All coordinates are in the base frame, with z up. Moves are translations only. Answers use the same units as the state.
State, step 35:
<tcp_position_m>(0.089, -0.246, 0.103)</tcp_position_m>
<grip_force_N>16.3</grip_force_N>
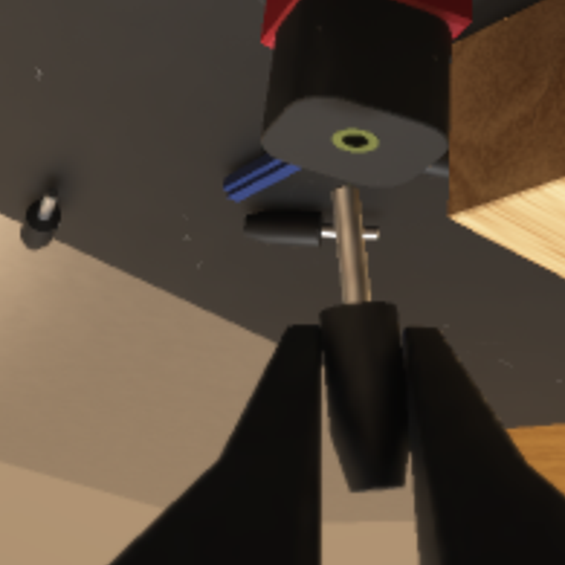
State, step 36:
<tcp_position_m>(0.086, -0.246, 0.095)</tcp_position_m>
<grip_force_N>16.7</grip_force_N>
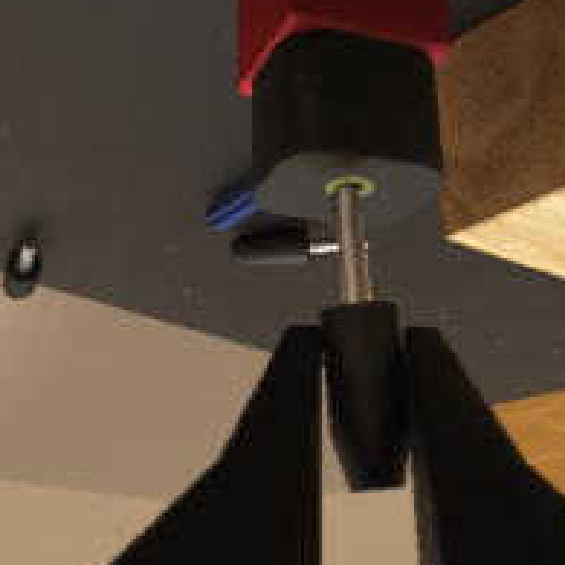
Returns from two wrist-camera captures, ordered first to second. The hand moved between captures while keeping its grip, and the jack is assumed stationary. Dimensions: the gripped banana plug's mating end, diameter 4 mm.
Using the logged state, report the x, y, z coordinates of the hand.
(0.086, -0.246, 0.095)
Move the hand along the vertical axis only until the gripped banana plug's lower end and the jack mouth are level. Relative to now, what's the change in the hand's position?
(0.000, 0.000, -0.003)
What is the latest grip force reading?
16.7 N
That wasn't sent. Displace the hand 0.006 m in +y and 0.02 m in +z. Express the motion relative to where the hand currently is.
(0.000, 0.006, 0.020)
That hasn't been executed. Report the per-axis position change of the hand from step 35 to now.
(-0.003, 0.000, -0.008)
